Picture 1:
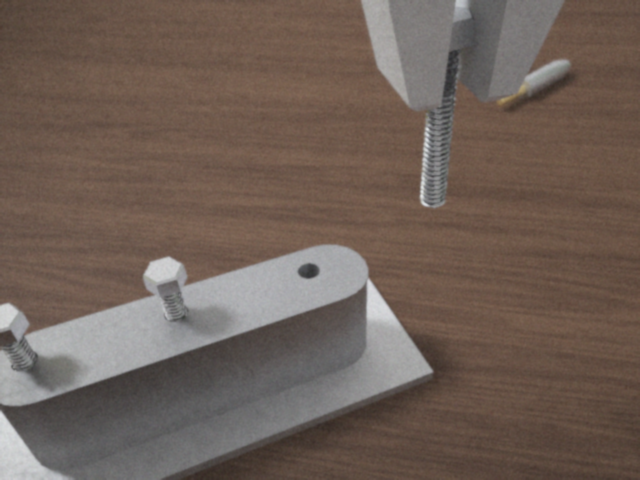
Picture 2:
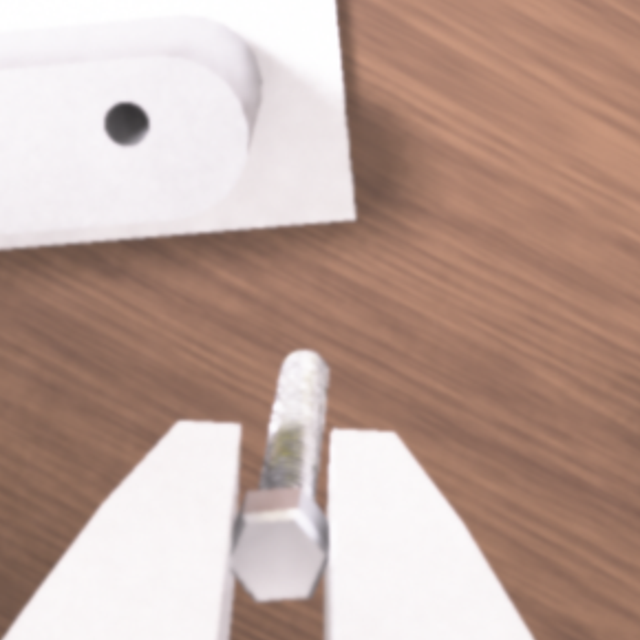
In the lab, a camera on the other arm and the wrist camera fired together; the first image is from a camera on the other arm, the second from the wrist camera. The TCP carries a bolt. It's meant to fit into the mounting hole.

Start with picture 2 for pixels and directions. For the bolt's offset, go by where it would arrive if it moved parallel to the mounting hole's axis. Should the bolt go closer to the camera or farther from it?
Closer
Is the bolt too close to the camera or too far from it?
Too far
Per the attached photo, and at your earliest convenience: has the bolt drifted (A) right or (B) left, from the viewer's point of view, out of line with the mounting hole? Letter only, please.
A
